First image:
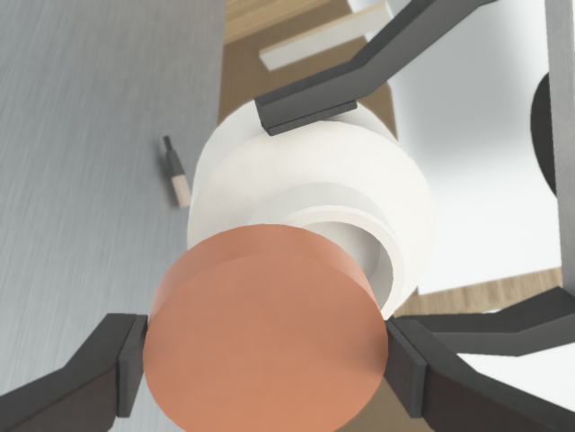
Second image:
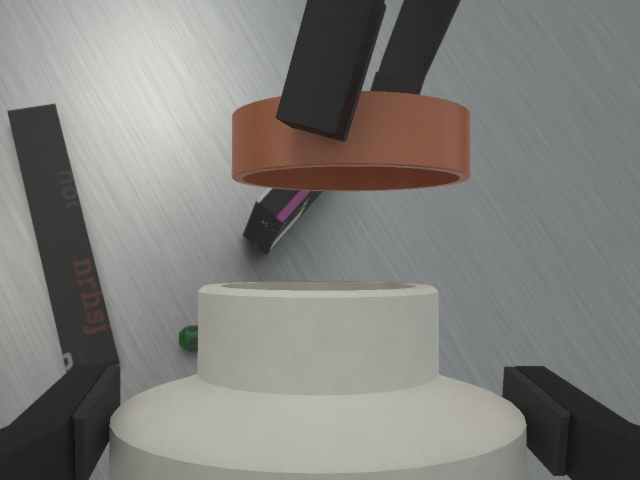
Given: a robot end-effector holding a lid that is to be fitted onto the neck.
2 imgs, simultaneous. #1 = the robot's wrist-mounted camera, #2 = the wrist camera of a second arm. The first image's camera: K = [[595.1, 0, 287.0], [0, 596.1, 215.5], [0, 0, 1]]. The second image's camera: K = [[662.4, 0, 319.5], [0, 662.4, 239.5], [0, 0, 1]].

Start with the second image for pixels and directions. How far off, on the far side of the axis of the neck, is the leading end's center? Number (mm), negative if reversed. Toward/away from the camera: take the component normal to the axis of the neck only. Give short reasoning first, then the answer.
The second image: leading end at (350, 180), neck at (318, 285)
The first image: leading end at (264, 323), neck at (325, 283)
Let g be the gap along the axis, d the offset away from the second image's camera, and s the offset to the right in the second image
s ≈ 6.7 mm
In the second image it looks 23.8 mm out along the axis: 1.0 g + 0.04 d = 23.8
In the first image it looks -16.5 mm across the axis (right is positive): -0.99 d + 0.12 s = -16.5
Solving: g = 23.1 mm, d = 17.5 mm
=> +17.5
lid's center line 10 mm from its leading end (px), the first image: (266, 350)
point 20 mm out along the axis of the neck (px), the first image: (337, 326)
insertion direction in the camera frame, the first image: [-0.09, -0.43, 0.90]
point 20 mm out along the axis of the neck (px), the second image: (318, 185)
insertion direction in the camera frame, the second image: [0.00, 1.00, -0.02]
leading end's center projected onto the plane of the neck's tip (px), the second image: (350, 282)
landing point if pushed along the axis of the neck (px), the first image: (259, 273)
